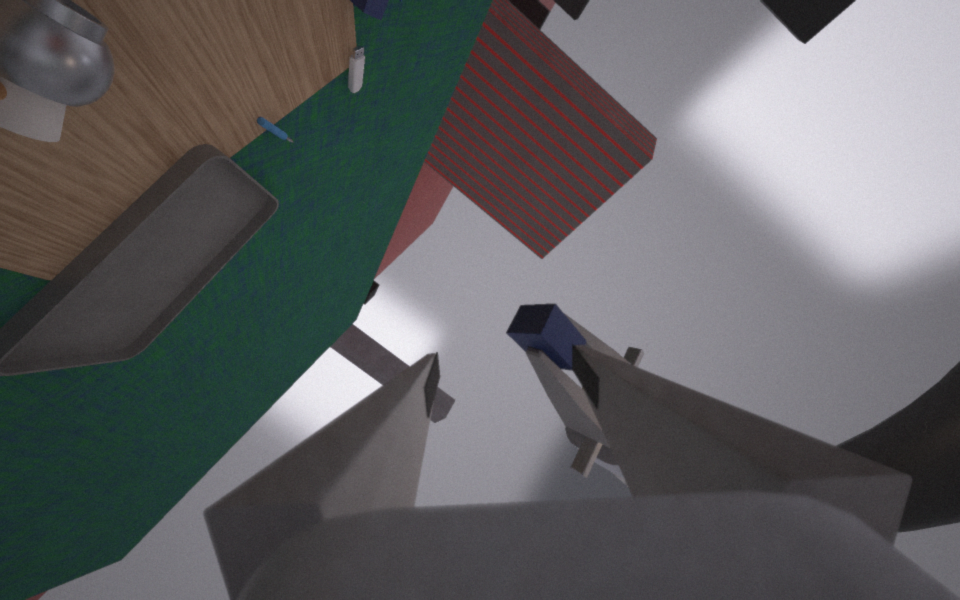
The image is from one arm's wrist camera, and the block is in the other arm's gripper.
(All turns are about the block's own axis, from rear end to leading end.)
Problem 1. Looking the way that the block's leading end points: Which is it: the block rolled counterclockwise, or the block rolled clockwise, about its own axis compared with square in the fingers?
clockwise
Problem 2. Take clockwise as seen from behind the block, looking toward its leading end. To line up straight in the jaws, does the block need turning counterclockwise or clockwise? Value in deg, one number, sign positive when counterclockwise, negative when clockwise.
7.5
